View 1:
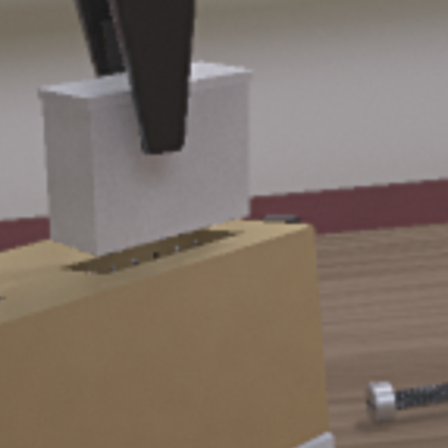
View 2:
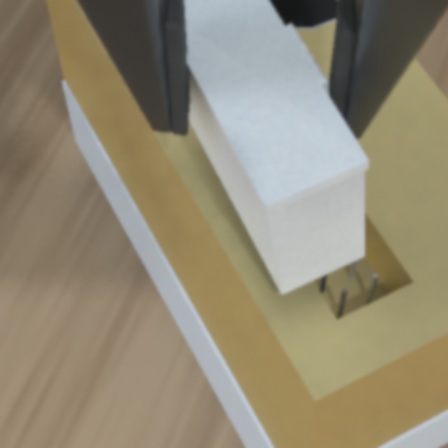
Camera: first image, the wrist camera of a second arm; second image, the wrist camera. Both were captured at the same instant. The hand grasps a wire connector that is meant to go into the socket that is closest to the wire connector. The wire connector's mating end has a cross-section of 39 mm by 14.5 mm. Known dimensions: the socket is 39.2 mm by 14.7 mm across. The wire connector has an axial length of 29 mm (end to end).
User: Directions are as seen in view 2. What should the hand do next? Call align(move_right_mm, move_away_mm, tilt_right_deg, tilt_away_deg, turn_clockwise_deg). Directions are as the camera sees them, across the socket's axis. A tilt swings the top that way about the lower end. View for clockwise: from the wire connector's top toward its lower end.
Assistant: align(7.9, -0.9, 6, 4, -4)
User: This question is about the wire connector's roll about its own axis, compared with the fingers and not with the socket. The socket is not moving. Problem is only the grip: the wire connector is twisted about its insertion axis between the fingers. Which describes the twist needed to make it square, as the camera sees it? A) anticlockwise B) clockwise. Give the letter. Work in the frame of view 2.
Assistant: B
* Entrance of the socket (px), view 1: (154, 250)
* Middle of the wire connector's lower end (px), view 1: (152, 228)
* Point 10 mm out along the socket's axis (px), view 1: (148, 201)
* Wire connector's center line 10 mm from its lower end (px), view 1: (151, 178)
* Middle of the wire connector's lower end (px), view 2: (271, 182)
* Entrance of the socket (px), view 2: (315, 210)
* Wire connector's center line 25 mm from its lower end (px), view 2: (256, 91)
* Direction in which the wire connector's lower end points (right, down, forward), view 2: [0.05, 0.46, 0.88]
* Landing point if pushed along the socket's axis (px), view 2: (269, 201)
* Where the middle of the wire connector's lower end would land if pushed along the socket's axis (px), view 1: (156, 257)
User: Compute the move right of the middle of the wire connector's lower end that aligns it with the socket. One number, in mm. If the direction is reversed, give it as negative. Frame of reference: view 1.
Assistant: -0.2
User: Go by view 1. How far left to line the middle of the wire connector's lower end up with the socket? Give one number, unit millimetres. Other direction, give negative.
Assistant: 0.2
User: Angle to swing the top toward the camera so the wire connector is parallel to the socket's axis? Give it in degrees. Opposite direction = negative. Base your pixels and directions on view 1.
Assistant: -6
